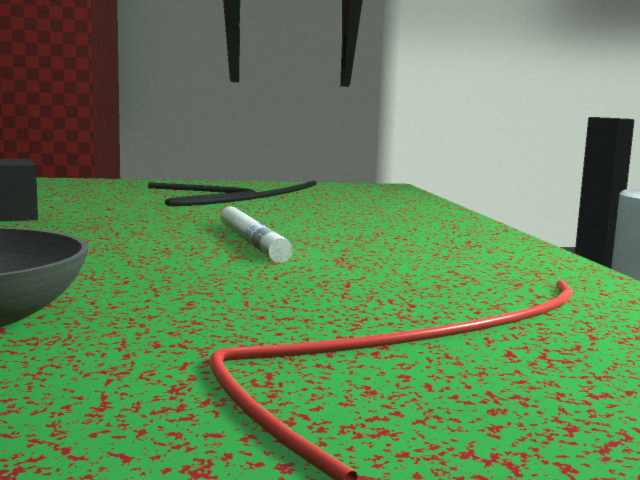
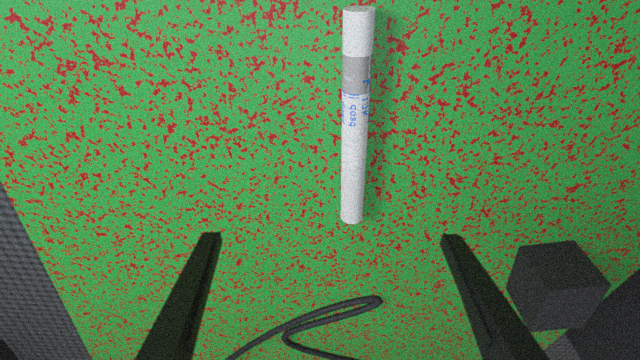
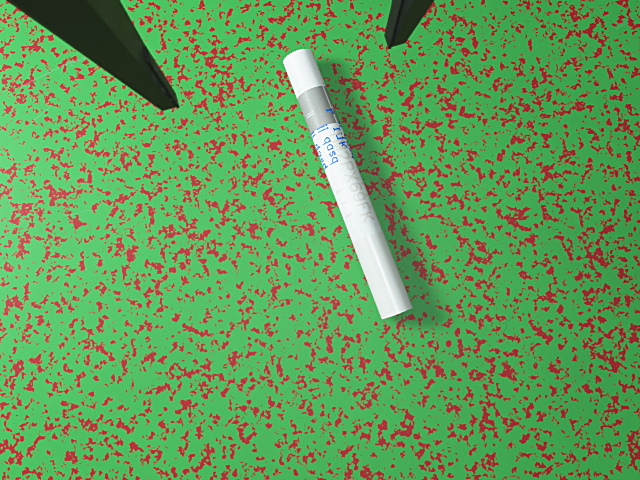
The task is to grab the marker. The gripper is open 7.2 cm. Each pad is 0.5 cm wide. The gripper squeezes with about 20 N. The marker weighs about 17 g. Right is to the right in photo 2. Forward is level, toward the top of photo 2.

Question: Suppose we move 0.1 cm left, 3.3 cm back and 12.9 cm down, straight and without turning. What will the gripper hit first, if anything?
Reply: The table
